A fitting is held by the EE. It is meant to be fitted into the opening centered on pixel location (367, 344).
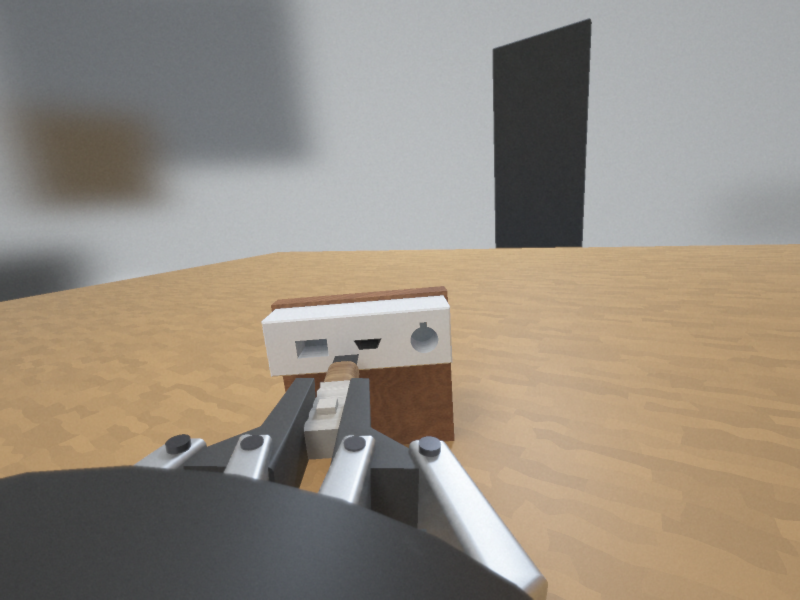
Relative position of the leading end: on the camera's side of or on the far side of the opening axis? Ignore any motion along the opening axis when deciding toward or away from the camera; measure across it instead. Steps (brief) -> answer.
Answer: Leading end at (347, 358), opening at (367, 344)
Gap along the axis ≈ 3.1 mm
Pushed straight in, it lands at (348, 355)
Its miss has a component of 15.3 px away from the camera
Scale that way ≈ 2.24 px/mm
Offset = 15.3 / 2.24 = 6.8 mm
Answer: Far side

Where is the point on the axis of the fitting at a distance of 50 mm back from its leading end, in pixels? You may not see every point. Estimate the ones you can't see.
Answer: (328, 428)

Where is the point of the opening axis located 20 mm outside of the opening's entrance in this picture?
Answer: (364, 363)

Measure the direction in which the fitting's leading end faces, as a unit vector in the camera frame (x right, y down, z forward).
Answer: [0.00, -0.24, 0.97]

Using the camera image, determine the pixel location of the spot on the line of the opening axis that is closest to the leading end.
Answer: (367, 347)

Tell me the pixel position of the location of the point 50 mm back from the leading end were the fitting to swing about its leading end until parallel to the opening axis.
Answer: (327, 428)
